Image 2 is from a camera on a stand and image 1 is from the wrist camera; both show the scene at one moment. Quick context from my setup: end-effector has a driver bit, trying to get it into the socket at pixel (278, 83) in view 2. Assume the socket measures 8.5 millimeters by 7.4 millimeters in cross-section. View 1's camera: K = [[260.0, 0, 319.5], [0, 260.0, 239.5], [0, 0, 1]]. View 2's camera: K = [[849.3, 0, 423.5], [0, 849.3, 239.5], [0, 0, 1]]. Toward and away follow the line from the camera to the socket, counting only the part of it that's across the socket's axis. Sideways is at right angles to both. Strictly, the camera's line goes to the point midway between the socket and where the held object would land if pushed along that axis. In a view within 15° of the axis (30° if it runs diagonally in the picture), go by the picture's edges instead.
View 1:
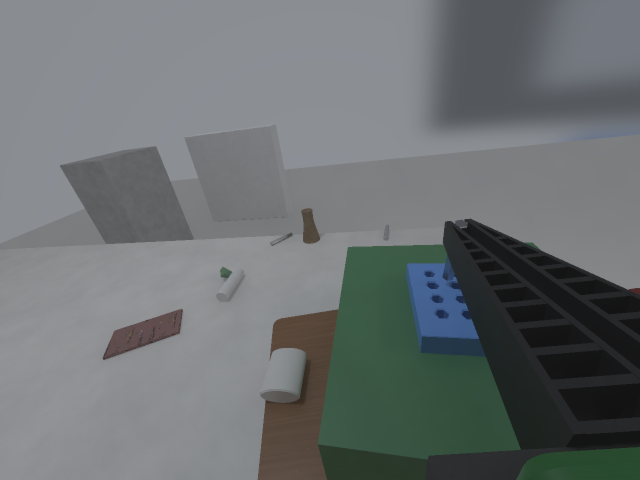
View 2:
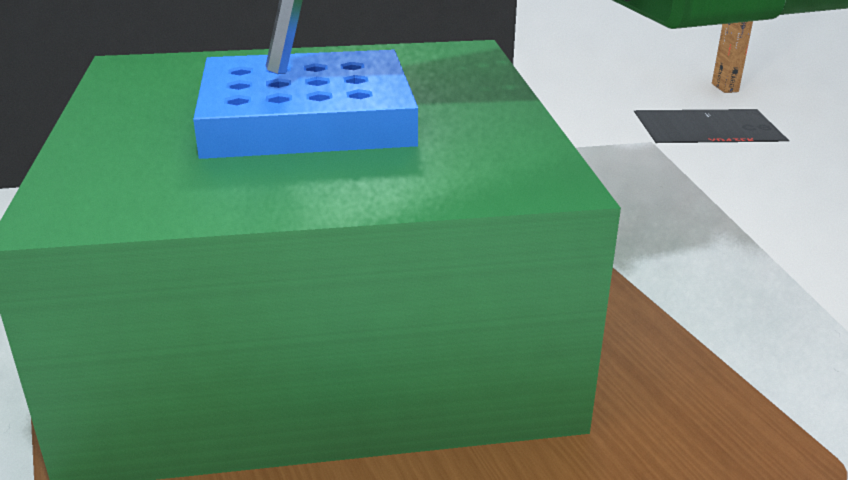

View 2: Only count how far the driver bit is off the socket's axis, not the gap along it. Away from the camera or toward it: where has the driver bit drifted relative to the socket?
Toward it
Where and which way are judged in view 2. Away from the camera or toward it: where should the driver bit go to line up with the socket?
Away from it
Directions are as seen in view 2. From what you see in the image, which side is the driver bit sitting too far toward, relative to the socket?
The left
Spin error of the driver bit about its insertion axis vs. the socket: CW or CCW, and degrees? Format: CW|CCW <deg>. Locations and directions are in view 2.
CCW 10
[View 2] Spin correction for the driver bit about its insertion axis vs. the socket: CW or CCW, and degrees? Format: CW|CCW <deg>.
CW 10
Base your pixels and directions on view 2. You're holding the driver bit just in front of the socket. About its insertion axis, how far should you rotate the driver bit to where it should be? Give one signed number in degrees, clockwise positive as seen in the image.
+10°
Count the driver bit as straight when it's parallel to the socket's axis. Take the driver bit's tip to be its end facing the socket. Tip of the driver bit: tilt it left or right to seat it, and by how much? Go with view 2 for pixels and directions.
Right by 16°
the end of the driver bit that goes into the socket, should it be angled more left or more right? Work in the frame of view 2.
right
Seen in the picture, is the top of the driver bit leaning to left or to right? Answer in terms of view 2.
right
